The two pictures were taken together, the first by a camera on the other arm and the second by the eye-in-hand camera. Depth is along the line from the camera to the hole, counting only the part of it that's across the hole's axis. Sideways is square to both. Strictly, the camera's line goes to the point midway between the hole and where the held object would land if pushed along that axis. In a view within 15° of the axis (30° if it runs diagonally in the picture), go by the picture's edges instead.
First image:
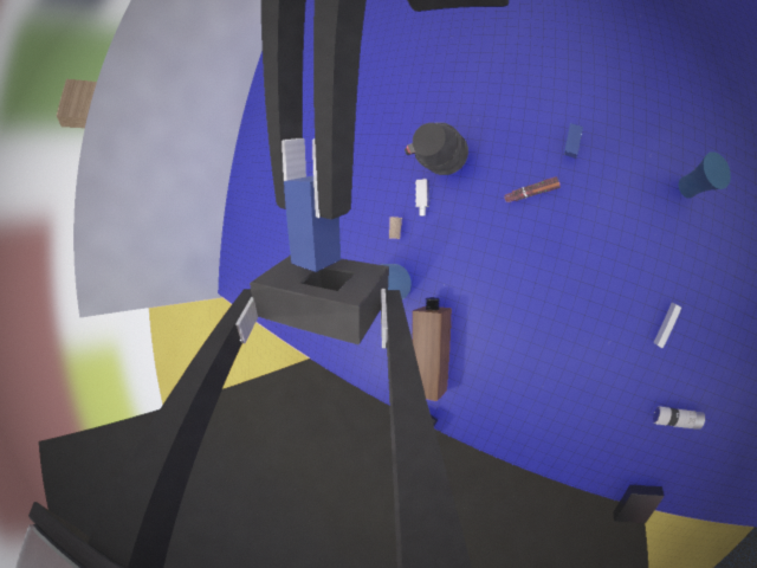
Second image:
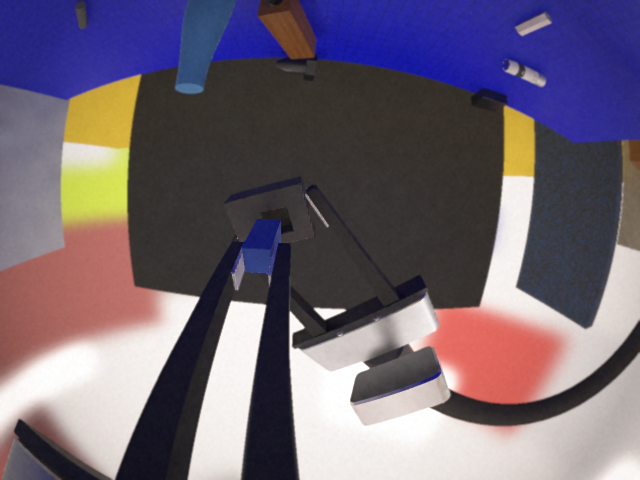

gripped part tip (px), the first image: x=316, y=262
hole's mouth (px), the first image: x=328, y=277
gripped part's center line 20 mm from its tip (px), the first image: x=312, y=210
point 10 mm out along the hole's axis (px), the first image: x=326, y=253
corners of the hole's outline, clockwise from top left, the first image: x=301, y=282, x=320, y=266, x=353, y=272, x=337, y=290
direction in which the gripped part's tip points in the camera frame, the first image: [-0.01, 0.89, 0.46]
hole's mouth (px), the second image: x=277, y=222
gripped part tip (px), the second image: x=269, y=230
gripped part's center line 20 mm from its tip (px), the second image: x=262, y=248
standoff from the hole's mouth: 0.006 m
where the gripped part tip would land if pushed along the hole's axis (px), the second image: x=271, y=225
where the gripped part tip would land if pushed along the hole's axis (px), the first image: x=317, y=276

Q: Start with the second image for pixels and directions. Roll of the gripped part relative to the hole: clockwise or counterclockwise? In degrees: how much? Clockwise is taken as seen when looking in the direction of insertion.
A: 16 deg clockwise

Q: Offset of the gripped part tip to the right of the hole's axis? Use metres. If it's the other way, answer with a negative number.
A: -0.003

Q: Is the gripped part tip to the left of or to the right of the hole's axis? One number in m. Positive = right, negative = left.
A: -0.003

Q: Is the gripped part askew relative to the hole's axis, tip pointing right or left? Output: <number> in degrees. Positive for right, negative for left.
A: 1

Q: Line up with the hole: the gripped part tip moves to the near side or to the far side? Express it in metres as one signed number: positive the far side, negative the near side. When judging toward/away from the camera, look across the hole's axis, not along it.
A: -0.003

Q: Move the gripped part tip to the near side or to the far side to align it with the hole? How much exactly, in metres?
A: 0.003 m to the near side

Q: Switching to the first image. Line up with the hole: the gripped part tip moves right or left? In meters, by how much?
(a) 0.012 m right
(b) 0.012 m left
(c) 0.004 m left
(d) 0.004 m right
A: d

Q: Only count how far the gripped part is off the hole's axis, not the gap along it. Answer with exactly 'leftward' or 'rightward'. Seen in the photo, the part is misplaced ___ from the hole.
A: leftward
